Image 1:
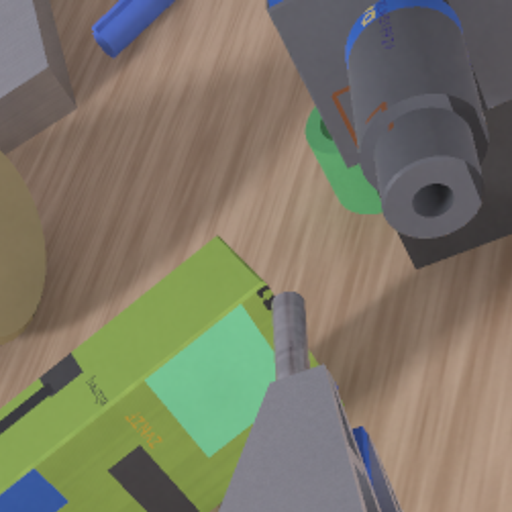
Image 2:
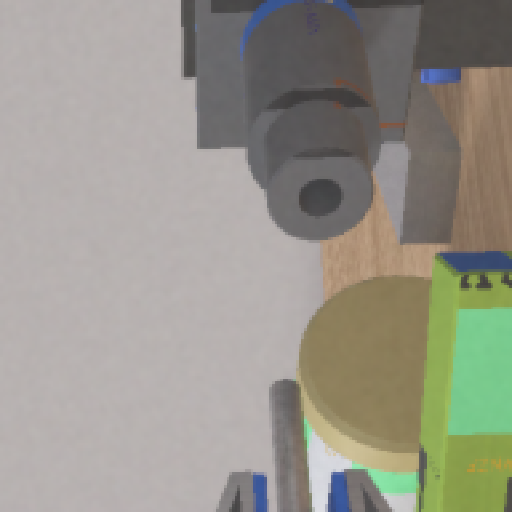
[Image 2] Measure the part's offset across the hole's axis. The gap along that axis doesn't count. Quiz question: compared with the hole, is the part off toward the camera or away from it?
Away from it

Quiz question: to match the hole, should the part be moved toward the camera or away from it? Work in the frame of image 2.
Toward it

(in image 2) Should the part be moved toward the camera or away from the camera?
toward the camera

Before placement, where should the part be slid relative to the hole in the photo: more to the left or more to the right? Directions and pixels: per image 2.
It should be slid more to the right.
